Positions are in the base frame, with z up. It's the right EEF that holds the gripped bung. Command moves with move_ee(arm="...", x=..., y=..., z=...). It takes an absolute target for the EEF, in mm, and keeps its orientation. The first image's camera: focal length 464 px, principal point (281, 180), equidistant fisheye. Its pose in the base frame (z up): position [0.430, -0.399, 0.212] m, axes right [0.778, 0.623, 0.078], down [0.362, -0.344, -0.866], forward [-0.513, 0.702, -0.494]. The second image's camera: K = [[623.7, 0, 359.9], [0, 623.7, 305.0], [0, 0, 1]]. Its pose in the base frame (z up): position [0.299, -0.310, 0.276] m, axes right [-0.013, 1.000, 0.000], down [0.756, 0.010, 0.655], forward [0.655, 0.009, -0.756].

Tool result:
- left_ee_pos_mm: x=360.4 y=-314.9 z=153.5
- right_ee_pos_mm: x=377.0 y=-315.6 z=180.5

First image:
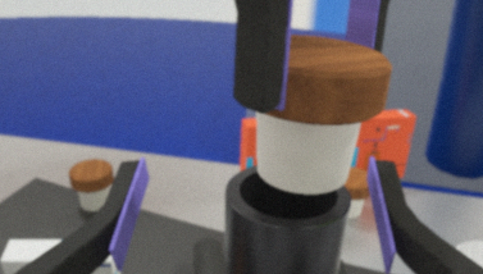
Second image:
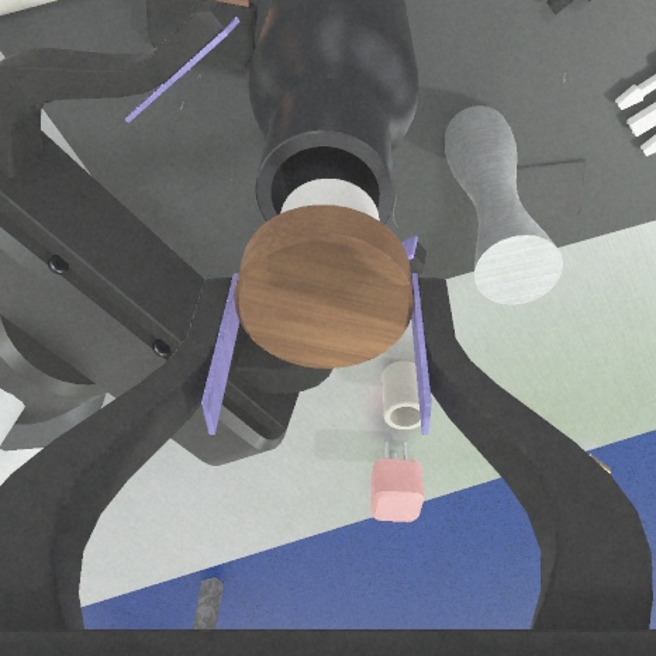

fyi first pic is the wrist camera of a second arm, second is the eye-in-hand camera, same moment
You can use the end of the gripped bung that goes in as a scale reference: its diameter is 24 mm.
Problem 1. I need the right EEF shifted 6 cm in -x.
move_ee(arm="right", x=317.0, y=-315.6, z=180.5)

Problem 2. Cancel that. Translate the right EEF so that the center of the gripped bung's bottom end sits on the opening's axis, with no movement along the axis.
move_ee(arm="right", x=374.4, y=-316.8, z=180.5)
